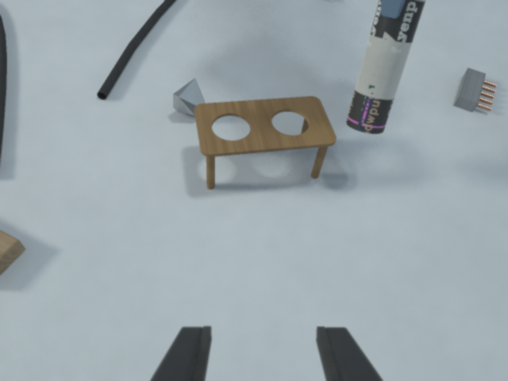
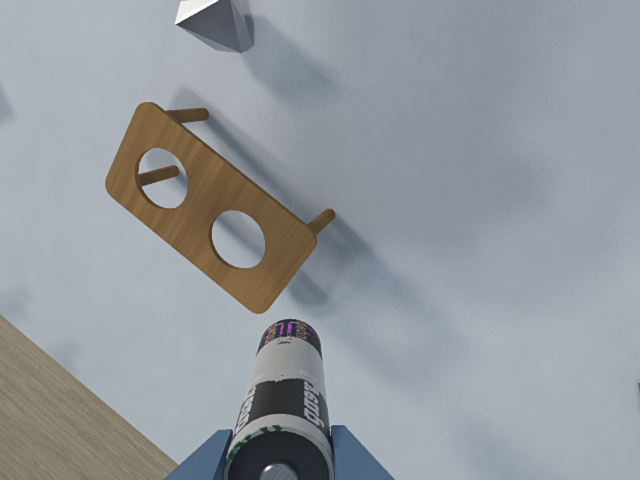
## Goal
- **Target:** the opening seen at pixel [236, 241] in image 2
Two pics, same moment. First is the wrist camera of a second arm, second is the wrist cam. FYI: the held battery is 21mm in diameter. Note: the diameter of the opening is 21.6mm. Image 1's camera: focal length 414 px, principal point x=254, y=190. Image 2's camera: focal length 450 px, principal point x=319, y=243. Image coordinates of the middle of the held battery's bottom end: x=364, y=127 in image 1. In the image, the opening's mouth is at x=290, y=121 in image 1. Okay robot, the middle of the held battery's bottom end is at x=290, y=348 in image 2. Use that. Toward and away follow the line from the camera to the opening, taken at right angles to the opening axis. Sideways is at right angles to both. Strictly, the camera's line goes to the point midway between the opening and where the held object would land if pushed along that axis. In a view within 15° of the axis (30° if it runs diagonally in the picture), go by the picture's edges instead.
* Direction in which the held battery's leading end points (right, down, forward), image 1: [-0.15, 0.86, 0.48]
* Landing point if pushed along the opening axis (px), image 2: x=297, y=338
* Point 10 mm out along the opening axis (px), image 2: x=221, y=250
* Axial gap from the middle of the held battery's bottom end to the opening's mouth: 6.6 mm
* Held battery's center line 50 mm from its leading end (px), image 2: x=283, y=423
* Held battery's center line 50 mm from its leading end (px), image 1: x=392, y=32
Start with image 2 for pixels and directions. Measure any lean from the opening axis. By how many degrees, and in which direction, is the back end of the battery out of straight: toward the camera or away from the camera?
22.8°, toward the camera
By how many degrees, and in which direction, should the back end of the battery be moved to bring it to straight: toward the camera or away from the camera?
22.8°, away from the camera
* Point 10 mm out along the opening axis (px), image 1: x=293, y=108
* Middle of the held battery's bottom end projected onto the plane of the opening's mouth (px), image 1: x=361, y=135
